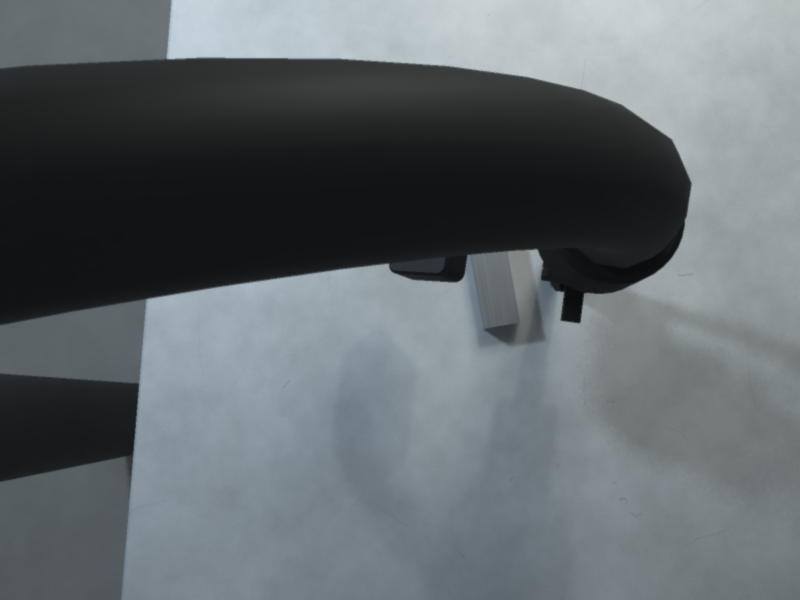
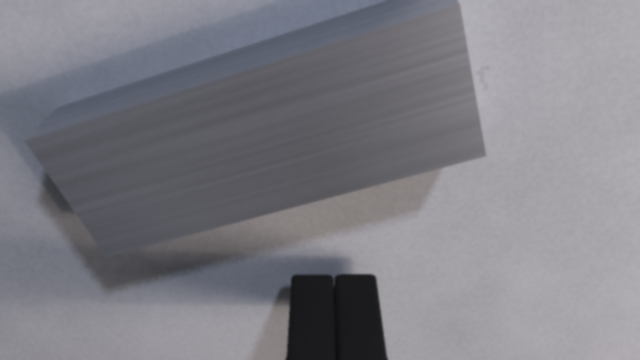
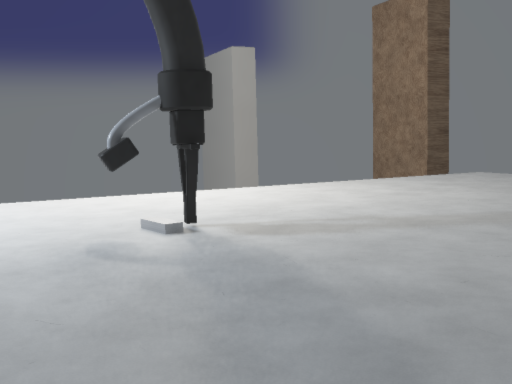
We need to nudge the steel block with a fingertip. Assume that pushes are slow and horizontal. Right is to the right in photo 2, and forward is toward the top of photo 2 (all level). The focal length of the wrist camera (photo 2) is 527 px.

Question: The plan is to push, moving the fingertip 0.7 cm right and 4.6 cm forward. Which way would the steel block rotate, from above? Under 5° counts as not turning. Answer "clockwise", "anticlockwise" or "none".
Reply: anticlockwise
